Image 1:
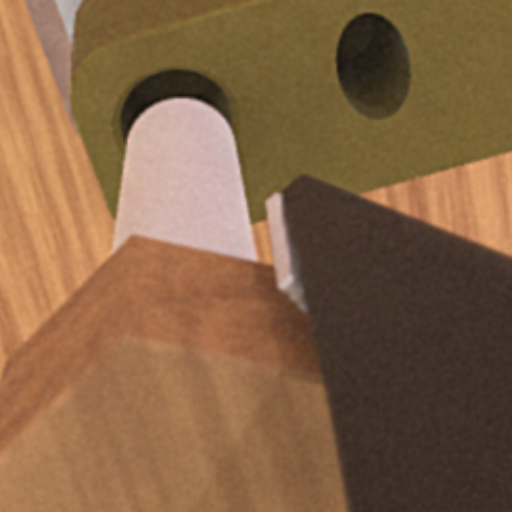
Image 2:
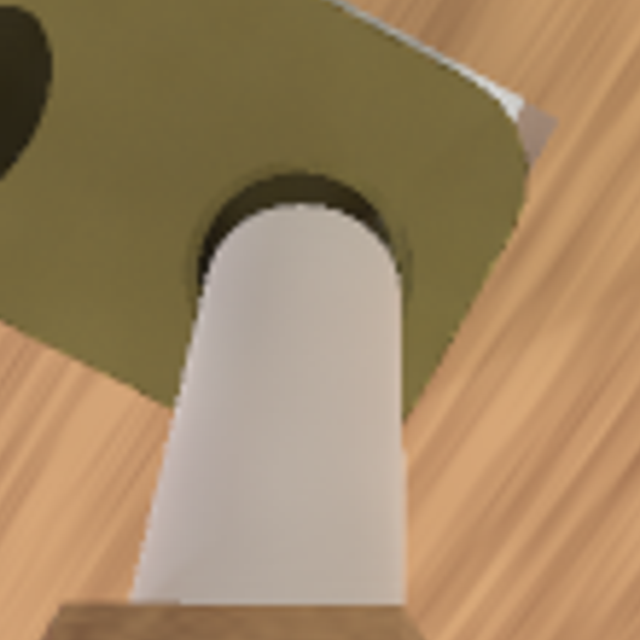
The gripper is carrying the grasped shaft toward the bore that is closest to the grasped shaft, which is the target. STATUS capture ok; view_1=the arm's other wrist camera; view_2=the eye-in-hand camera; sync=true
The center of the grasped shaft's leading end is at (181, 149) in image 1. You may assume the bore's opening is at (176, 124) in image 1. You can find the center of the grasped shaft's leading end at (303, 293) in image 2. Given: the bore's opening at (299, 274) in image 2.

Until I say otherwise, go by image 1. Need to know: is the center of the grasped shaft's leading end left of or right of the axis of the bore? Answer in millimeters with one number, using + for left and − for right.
-0.1
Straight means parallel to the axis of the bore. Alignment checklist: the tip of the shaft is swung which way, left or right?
right
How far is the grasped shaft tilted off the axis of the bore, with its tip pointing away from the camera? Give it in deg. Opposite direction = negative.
12
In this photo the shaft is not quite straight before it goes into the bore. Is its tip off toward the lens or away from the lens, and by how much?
Away from the lens, 12°
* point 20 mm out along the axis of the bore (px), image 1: (185, 186)
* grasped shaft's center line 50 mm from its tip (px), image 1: (184, 280)
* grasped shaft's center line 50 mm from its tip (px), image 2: (270, 585)
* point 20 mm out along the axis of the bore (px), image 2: (313, 319)
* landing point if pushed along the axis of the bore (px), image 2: (297, 274)
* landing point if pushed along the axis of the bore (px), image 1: (177, 123)
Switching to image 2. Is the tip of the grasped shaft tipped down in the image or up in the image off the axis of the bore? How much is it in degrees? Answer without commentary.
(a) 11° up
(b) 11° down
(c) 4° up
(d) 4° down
a
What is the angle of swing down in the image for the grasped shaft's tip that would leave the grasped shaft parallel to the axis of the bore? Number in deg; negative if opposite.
11
